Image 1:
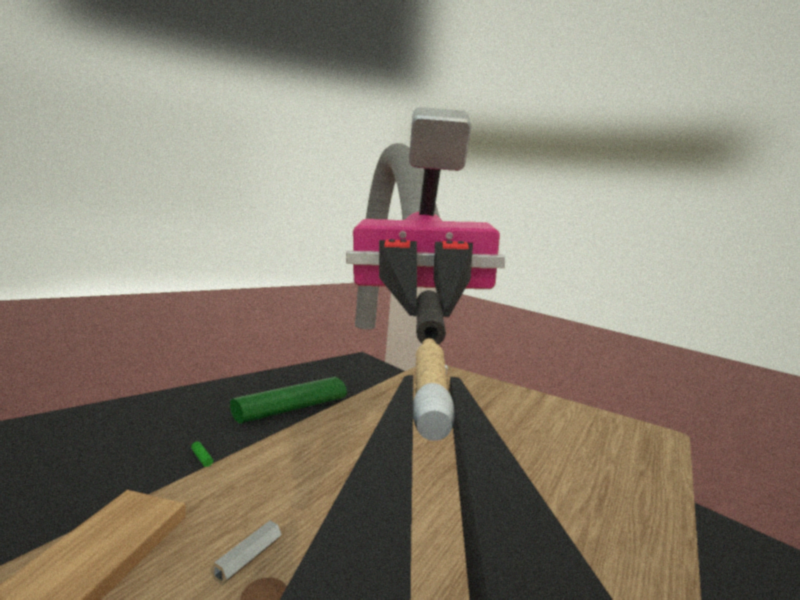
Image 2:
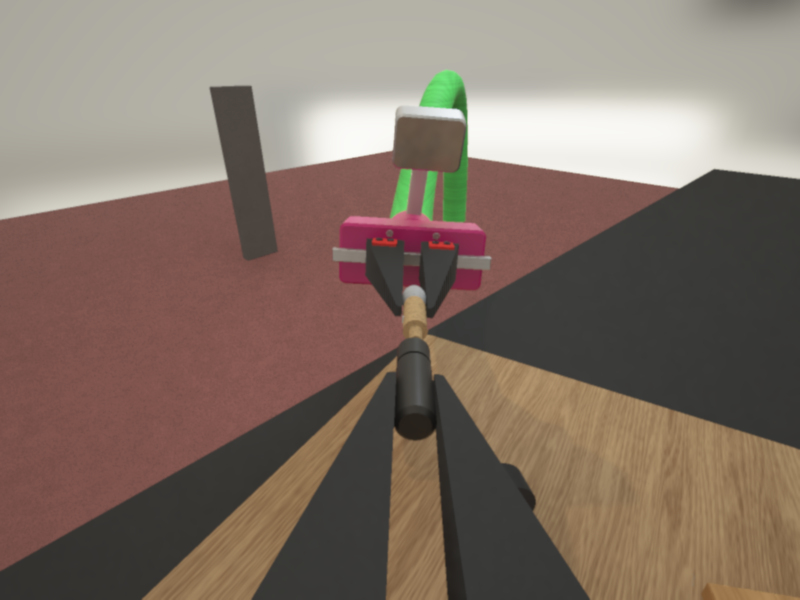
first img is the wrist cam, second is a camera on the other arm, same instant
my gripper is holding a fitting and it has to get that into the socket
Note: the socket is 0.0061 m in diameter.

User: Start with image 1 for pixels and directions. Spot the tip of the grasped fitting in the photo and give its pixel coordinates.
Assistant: [429, 344]
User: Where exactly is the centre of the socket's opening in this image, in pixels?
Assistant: [431, 333]
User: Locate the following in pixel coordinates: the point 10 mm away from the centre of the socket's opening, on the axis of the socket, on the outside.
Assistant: [431, 342]
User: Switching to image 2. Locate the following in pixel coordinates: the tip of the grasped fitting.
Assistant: [415, 341]
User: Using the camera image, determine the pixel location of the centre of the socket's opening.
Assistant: [413, 351]
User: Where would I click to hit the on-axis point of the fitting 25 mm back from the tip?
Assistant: [414, 317]
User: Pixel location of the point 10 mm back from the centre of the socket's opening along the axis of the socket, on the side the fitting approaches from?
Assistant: [413, 339]
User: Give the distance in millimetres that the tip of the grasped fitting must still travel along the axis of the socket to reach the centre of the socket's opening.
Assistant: 10.2 mm
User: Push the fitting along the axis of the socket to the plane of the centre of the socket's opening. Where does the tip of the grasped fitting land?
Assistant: [416, 353]
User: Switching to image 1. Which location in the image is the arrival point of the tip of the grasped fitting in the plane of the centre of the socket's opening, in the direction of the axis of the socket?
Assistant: [428, 335]
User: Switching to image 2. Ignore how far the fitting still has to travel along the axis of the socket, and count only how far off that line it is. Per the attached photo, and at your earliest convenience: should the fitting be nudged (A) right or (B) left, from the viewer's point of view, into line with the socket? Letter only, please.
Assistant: B
